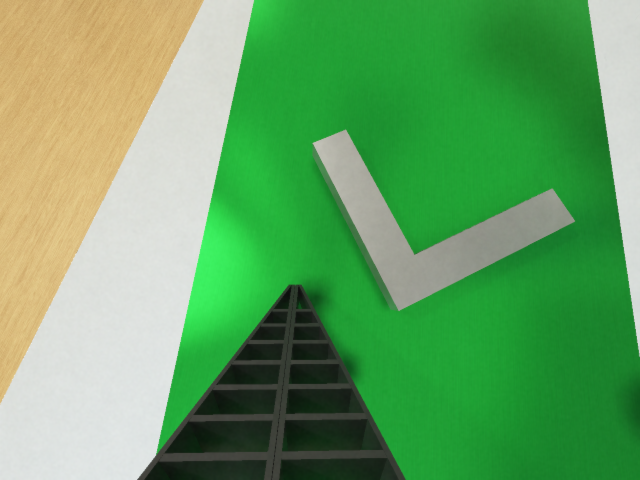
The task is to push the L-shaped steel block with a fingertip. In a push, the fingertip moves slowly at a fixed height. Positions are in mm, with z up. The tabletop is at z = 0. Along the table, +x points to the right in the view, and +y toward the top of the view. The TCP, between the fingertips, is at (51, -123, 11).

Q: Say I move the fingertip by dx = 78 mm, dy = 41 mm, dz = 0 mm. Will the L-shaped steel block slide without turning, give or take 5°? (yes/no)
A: yes

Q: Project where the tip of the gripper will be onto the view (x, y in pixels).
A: (423, 225)

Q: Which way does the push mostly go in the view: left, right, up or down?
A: right

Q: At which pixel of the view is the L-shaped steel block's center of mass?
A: (423, 228)
